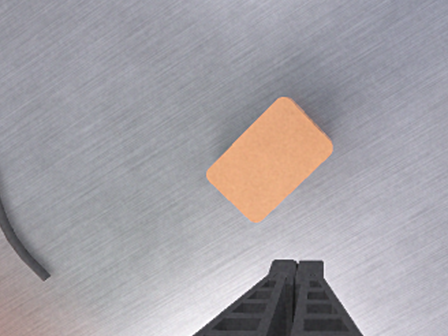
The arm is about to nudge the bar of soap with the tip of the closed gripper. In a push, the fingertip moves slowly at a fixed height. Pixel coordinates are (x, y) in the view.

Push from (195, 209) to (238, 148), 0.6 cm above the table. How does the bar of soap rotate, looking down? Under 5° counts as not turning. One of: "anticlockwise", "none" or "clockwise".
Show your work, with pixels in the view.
In the view, it goes mostly up.
The center of mass is at (271, 159).
The push's line passes left of the center of mass.
Pushing up, left of the center of mass, turns it clockwise.
Answer: clockwise
